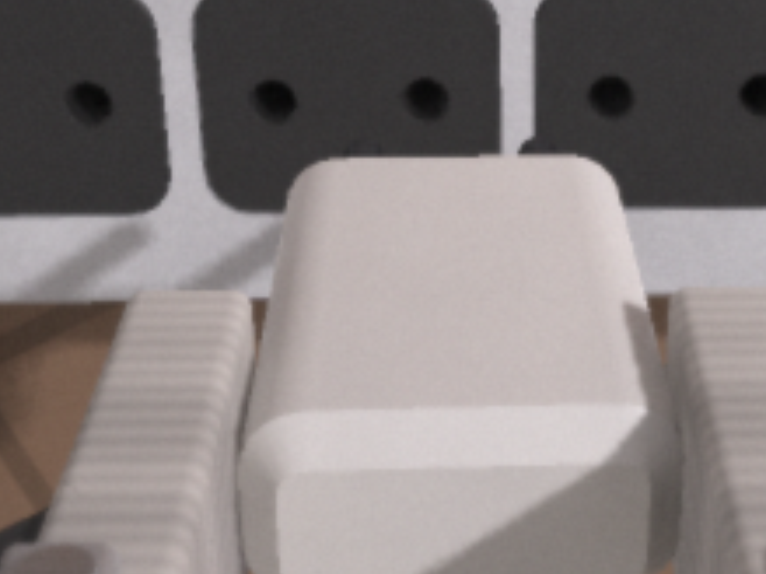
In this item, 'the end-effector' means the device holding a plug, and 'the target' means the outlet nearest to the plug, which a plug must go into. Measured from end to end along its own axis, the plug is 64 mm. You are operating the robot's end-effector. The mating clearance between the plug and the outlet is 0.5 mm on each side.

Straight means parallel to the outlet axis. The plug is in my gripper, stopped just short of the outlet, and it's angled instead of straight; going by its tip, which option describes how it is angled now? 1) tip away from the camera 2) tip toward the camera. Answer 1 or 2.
2

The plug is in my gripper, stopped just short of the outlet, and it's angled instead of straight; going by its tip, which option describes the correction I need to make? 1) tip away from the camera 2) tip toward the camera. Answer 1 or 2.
1

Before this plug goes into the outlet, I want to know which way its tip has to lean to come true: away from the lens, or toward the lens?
Away from the lens

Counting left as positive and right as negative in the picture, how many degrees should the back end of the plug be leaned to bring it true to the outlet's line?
5°

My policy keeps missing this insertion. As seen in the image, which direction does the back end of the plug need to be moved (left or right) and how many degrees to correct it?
Left, 5 degrees

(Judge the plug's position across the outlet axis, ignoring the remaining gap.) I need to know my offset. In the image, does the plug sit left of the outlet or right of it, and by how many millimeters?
Right of it, 13 mm

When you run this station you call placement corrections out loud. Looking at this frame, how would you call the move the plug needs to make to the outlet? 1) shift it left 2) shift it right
1

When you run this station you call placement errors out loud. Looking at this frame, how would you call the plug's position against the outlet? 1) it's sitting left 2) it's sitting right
2

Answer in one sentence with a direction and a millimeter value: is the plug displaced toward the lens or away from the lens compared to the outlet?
It is displaced 5 mm toward the lens.

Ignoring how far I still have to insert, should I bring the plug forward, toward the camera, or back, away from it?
I should bring it back.

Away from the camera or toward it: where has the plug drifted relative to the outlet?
Toward it
